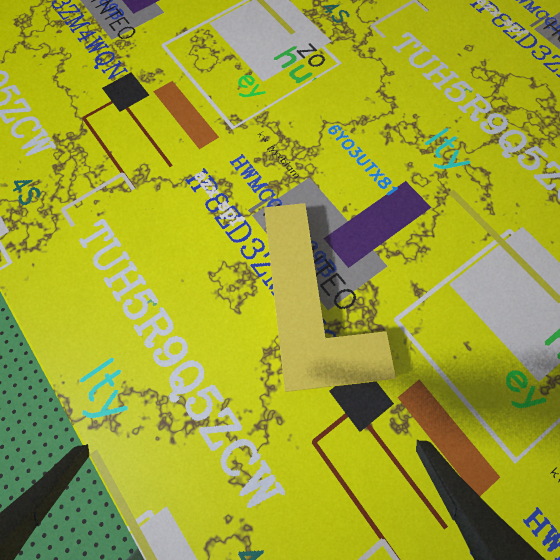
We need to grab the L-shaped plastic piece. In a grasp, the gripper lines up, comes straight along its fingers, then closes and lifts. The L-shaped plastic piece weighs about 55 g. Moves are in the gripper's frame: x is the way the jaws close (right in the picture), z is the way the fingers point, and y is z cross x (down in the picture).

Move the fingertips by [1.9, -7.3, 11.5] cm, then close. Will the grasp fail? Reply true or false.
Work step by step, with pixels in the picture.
Open fingertips: [204, 205] and [387, 202]
Their height above the table: 3.9 cm
Way in: clear.
Between the pads: nothing. They close 2.6 cm short of it.
Answer: true

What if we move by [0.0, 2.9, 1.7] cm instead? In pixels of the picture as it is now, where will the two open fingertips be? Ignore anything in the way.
[119, 489] and [396, 485]

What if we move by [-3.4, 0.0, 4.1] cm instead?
[55, 388] and [301, 384]

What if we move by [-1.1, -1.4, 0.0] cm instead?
[47, 411] and [382, 406]

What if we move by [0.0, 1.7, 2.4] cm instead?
[123, 450] and [392, 446]

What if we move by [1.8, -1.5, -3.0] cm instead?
[95, 472] and [541, 466]

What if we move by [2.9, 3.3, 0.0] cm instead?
[186, 536] and [496, 532]

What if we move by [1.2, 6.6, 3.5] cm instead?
[172, 530] and [407, 527]
